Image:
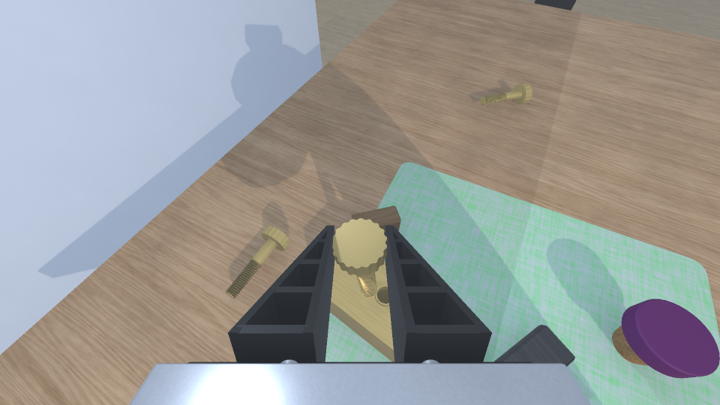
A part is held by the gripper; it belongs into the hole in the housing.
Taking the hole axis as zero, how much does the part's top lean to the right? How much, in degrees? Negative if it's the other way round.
-5
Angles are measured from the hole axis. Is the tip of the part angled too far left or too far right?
Too far right
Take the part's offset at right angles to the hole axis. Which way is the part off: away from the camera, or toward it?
toward
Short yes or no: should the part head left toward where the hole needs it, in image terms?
No
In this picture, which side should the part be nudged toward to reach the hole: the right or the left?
It should be nudged toward the right.
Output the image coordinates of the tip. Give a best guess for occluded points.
(368, 289)
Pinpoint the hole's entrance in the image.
(385, 294)
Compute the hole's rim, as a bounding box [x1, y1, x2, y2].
[377, 286, 394, 303]
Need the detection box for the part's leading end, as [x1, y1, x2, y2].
[360, 281, 377, 297]
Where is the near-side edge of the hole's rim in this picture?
(384, 303)
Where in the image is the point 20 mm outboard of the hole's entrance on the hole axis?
(387, 284)
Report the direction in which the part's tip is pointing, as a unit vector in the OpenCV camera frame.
[0.10, 0.58, 0.81]
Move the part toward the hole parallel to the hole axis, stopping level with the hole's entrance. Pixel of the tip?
(368, 300)
